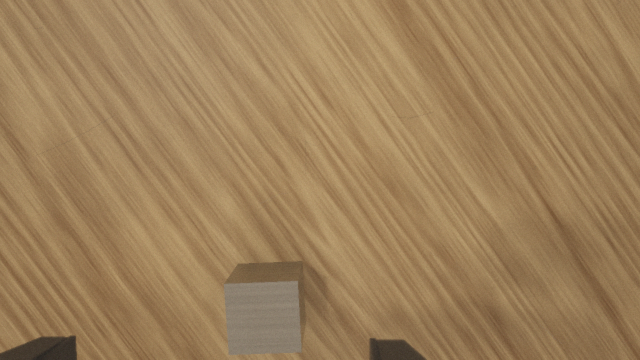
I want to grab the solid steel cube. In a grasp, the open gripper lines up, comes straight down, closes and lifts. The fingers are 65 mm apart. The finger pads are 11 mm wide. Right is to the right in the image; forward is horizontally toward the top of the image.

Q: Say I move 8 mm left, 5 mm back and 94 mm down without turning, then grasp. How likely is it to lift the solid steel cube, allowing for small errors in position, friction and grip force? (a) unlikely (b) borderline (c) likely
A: b
